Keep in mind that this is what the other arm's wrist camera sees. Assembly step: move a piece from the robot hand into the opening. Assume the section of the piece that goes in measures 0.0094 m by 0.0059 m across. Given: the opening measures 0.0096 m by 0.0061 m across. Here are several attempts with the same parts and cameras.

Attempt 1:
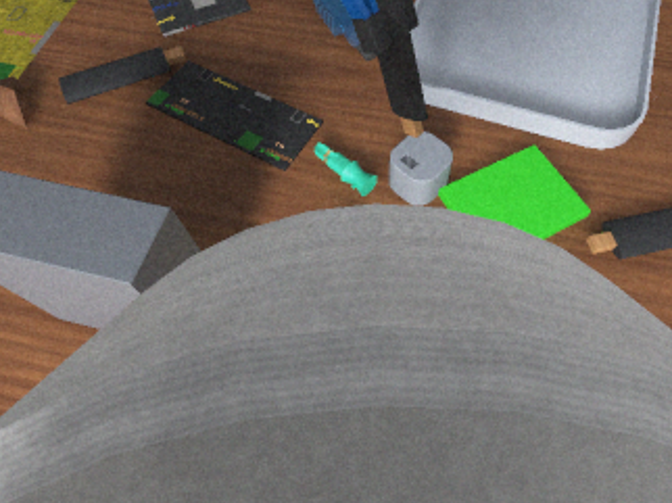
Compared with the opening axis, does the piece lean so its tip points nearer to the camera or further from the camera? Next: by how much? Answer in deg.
13° nearer
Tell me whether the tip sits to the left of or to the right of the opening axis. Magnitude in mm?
0.9 mm right
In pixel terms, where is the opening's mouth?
(409, 161)
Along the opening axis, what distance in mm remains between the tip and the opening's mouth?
23.3 mm

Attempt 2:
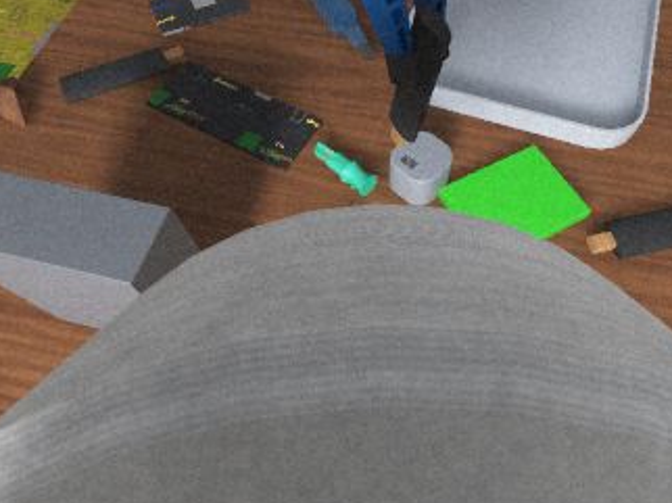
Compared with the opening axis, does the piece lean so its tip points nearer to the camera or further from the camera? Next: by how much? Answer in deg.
1° further
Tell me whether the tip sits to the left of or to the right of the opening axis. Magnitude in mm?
7.4 mm left
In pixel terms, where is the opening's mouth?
(409, 161)
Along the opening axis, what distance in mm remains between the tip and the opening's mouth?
11.1 mm

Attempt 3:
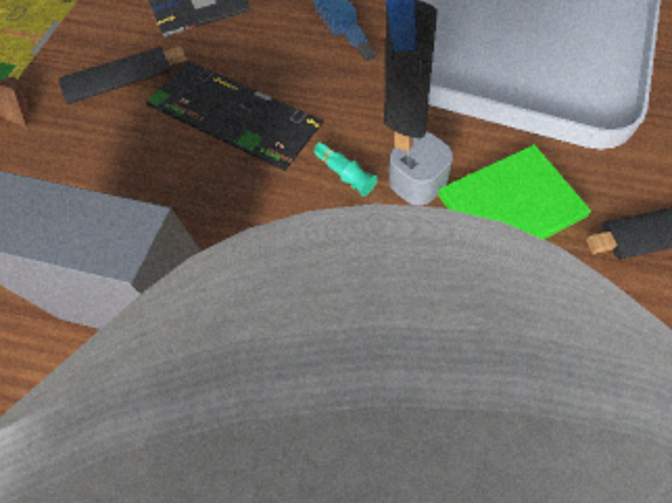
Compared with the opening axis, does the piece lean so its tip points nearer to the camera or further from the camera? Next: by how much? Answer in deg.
9° nearer
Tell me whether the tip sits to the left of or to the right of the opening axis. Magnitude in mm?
4.2 mm left
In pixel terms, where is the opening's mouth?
(409, 161)
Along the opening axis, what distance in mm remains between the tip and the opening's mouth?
9.5 mm

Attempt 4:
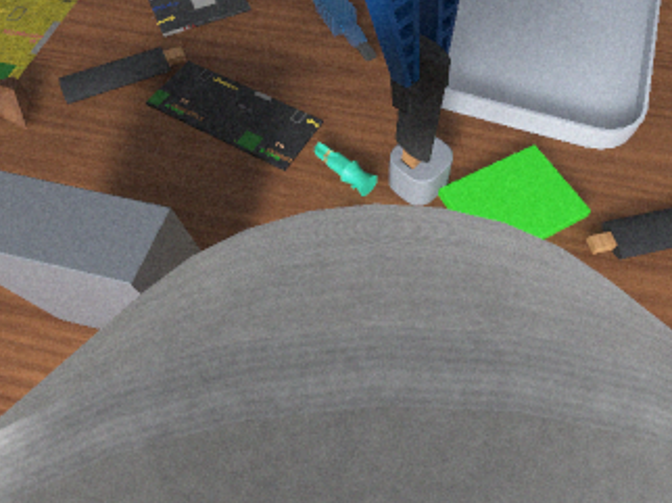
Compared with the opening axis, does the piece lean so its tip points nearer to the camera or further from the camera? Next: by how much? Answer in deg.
1° further
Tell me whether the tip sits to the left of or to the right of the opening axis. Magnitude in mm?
0.7 mm right
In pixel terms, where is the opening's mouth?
(409, 161)
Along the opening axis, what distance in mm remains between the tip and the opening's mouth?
2.8 mm

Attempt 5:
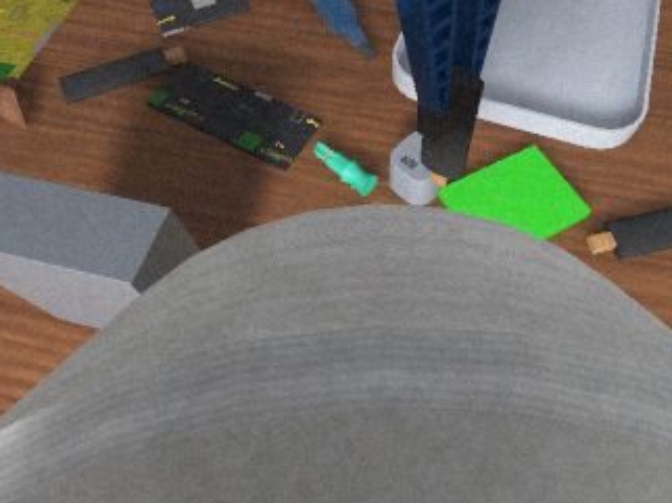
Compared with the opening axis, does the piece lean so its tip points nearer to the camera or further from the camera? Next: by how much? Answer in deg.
3° further
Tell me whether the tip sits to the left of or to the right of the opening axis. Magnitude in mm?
18.3 mm right
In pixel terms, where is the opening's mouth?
(409, 161)
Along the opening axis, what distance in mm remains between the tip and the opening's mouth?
4.6 mm

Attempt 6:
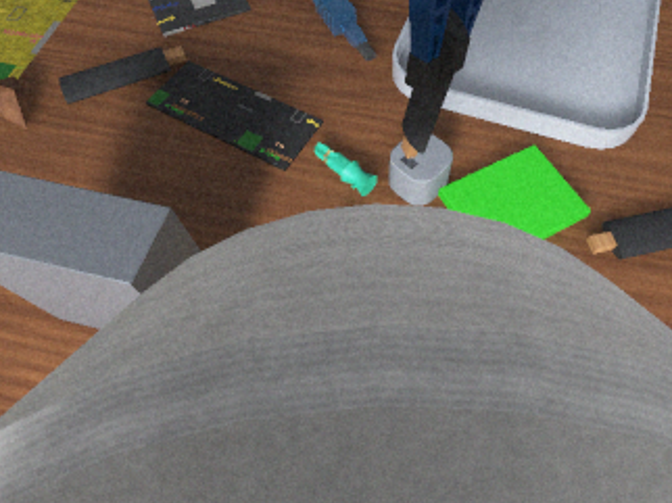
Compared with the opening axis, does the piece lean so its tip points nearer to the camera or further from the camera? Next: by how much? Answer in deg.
5° nearer
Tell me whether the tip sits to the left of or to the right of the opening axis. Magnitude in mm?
1.1 mm left
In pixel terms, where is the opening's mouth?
(409, 161)
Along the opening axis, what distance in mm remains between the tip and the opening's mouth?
10.8 mm

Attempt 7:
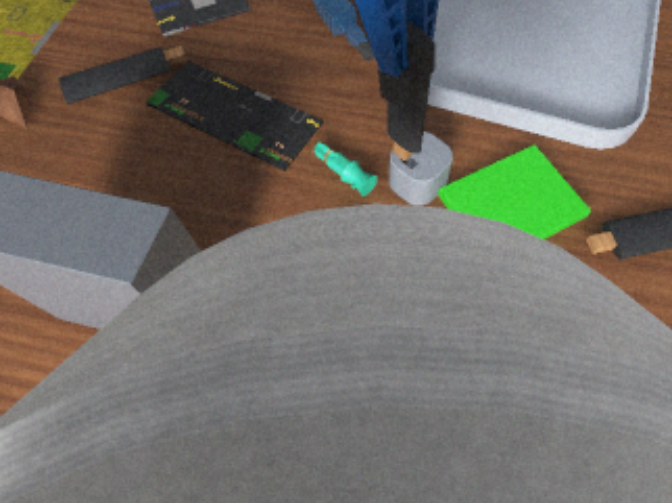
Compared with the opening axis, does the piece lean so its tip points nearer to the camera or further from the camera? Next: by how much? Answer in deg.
0°
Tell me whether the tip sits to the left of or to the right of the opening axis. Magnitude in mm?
4.3 mm left
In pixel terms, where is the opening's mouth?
(409, 161)
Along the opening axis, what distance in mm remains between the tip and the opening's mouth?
6.8 mm

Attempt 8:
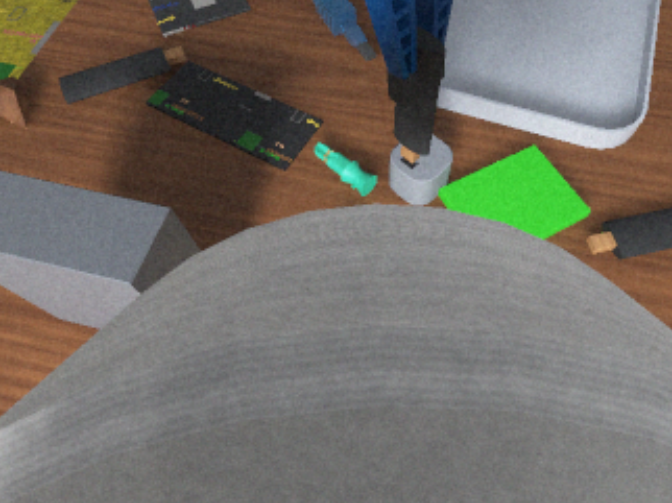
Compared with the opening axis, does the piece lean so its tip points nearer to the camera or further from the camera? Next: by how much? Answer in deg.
0°
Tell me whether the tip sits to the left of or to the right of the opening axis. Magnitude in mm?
0.0 mm
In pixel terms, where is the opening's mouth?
(409, 161)
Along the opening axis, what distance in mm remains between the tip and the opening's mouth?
4.5 mm
